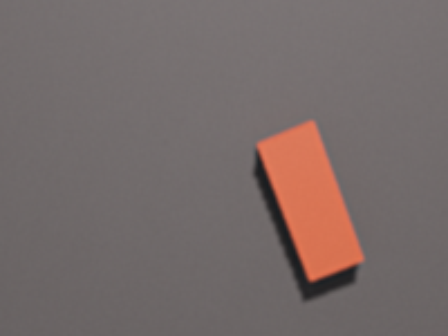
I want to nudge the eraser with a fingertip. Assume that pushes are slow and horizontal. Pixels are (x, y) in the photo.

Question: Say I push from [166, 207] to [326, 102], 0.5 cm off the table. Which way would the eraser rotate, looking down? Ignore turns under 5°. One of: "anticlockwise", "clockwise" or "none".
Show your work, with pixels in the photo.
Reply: In the photo, it goes mostly right.
The center of mass is at [310, 202].
The push's line passes above the center of mass.
Pushing right, above the center of mass, turns it clockwise.
Answer: clockwise
